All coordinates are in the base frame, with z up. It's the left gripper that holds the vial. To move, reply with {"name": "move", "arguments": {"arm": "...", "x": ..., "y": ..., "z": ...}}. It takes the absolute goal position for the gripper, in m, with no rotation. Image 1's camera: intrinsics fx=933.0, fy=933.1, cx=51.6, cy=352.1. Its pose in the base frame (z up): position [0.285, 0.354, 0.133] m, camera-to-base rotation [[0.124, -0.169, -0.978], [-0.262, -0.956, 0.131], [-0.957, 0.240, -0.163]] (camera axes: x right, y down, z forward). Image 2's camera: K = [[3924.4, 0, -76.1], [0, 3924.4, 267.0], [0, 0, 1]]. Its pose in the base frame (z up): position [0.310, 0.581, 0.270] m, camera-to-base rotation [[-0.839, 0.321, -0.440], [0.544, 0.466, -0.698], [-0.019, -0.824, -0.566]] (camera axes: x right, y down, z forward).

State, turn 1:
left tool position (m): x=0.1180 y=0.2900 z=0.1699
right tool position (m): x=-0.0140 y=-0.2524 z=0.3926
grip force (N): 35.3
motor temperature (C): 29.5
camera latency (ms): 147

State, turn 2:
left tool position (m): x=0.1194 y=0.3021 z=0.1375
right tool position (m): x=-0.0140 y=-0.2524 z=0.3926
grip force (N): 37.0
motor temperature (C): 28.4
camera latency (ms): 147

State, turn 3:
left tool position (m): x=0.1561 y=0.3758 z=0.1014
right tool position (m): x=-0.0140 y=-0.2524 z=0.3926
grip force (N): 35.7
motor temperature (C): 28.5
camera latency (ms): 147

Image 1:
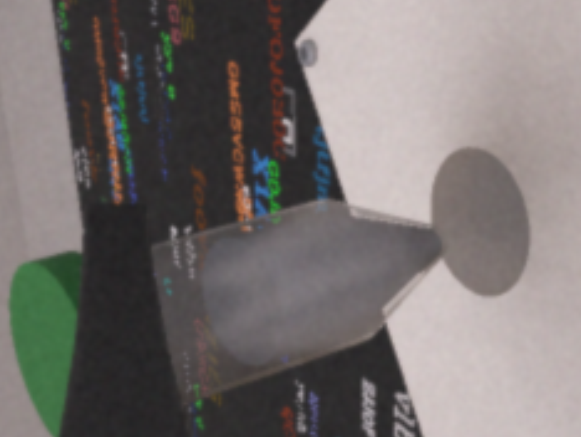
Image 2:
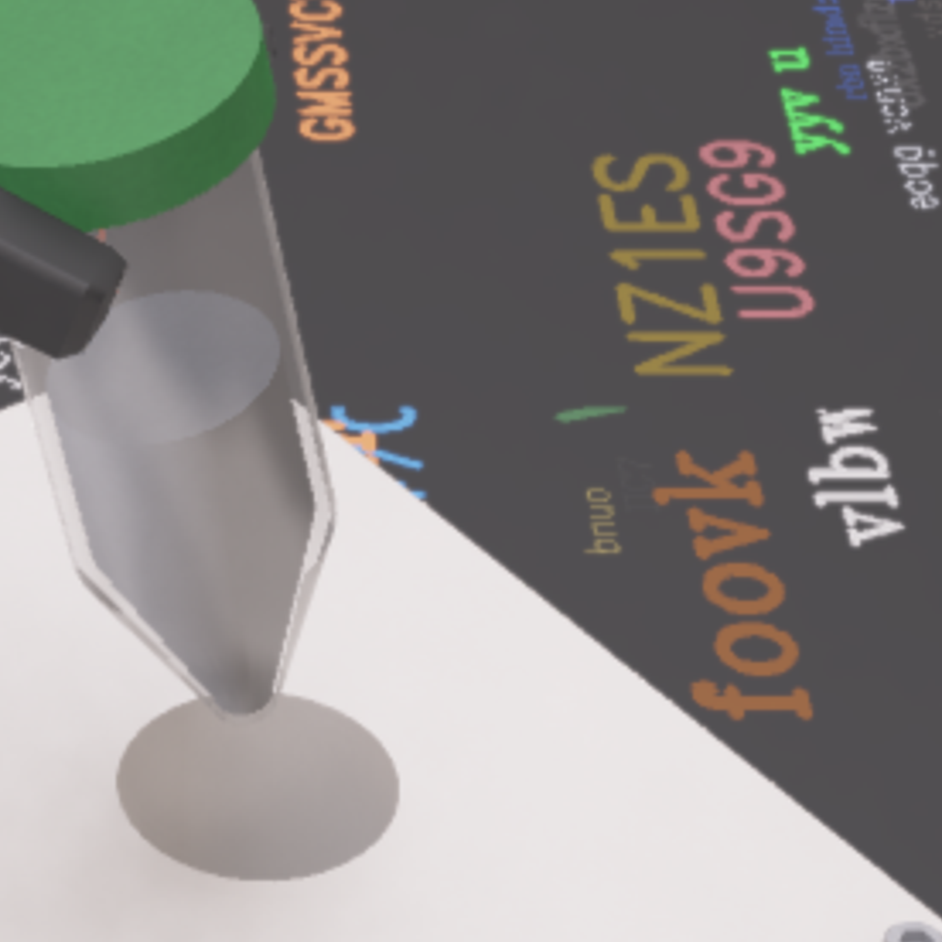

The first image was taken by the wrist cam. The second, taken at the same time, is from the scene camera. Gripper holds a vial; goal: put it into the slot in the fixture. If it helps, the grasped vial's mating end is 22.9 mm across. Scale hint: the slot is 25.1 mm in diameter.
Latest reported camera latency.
147 ms

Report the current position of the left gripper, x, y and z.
x=0.1561 y=0.3758 z=0.1014

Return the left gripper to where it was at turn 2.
{"name": "move", "arguments": {"arm": "left", "x": 0.1194, "y": 0.3021, "z": 0.1375}}

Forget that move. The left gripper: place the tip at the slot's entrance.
{"name": "move", "arguments": {"arm": "left", "x": 0.1556, "y": 0.3772, "z": 0.0927}}
